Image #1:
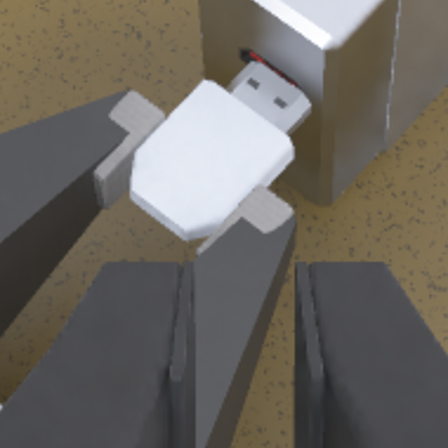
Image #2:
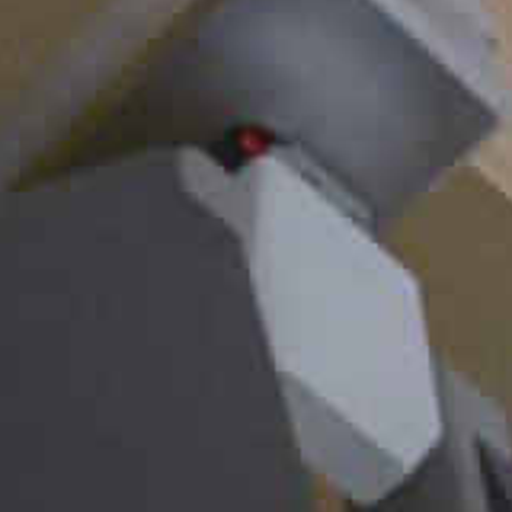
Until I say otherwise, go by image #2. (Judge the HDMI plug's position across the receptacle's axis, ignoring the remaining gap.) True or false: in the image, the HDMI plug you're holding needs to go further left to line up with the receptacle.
True

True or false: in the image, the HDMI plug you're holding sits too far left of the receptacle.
False

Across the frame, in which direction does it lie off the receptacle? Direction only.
right

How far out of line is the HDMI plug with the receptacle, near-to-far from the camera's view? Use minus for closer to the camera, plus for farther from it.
+1.0 mm

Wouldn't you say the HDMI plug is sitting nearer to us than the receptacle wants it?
No

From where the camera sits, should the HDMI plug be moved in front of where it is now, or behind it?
in front
